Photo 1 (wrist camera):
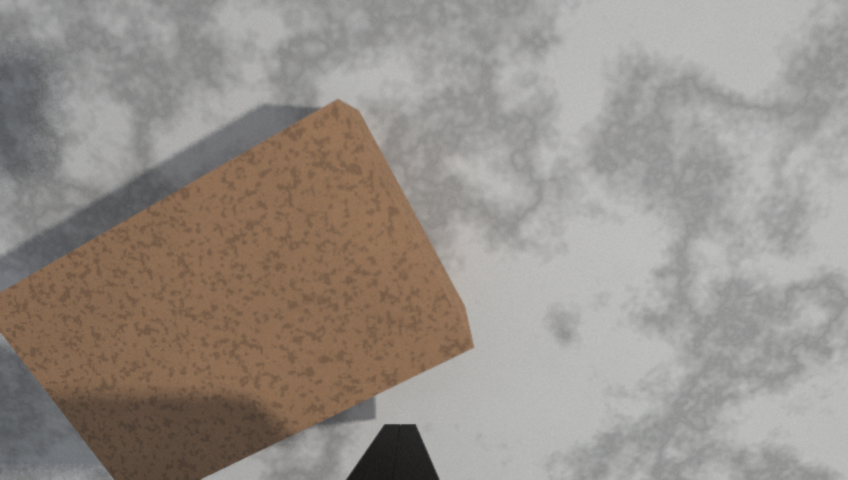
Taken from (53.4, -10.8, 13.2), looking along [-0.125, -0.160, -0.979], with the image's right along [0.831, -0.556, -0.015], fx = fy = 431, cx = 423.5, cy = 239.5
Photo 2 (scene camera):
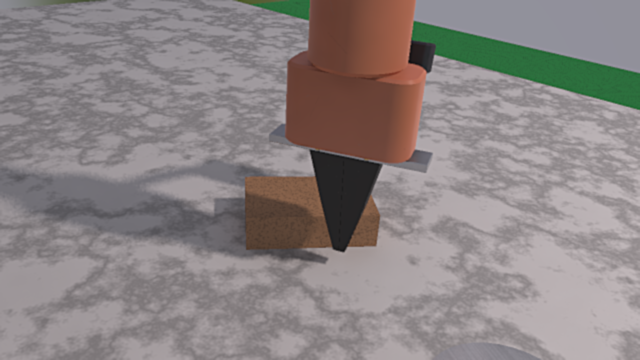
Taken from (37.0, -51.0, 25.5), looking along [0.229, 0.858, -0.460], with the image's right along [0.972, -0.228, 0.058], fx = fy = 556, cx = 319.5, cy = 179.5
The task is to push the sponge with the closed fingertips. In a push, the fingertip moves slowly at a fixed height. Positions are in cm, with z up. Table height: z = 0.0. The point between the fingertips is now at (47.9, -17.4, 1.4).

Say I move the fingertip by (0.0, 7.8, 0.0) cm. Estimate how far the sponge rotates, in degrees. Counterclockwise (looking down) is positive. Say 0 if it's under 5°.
31
